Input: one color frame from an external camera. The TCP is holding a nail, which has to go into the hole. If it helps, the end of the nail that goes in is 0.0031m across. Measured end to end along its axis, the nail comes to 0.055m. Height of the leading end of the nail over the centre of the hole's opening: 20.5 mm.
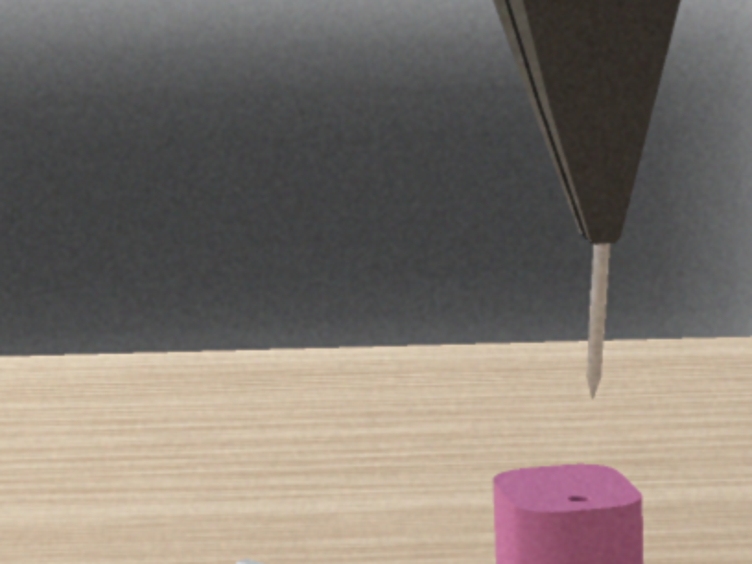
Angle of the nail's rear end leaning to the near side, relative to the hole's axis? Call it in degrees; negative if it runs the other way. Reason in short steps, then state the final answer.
If it were straight, the nail would be seen about 77° from end-on
It's seen about 77° from end-on
Its rear end leans 77 - 77 = 0°
=> 0

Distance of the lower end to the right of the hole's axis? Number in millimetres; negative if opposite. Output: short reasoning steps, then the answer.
Lower end at [592, 398], hole at [579, 498]
Gap along the axis ≈ 20.5 mm
Pushed straight in, it lands at [594, 497]
Its miss has a component of 15.7 px right
Scale that way ≈ 4.94 px/mm
Offset = 15.7 / 4.94 = 3.2 mm
=> 3.2

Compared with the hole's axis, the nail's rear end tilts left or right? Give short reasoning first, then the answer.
Lower end at [592, 398]
20 mm back along its center line: [598, 301]
If it were straight, that would be at [590, 301]
The difference has a component of 8.2 px right
At about 5.03 px/mm, that's 8.2 / 5.03 = 1.6 mm
Its rear end leans asin(1.6 / 20) = 5° that way, so its lower end points left
=> right

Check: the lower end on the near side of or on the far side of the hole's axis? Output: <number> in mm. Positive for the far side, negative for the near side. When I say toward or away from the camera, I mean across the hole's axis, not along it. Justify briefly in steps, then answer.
Lower end at [592, 398], hole at [579, 498]
Gap along the axis ≈ 20.5 mm
Pushed straight in, it lands at [594, 497]
Its miss has a component of 1.0 px to the far side
Scale that way ≈ 1.3 px/mm
Offset = 1.0 / 1.3 = 0.8 mm
=> 0.8
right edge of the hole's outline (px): [589, 498]
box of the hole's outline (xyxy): [569, 495, 589, 501]
